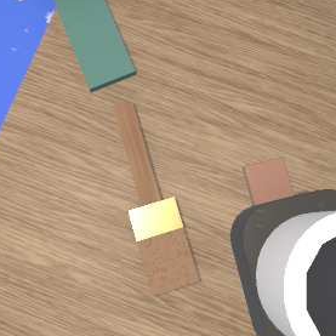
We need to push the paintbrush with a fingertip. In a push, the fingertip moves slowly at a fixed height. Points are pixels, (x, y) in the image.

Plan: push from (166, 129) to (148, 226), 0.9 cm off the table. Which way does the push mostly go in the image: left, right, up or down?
down

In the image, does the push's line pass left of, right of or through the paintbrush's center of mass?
Through it

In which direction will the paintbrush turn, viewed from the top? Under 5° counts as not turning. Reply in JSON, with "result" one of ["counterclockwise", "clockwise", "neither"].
{"result": "neither"}
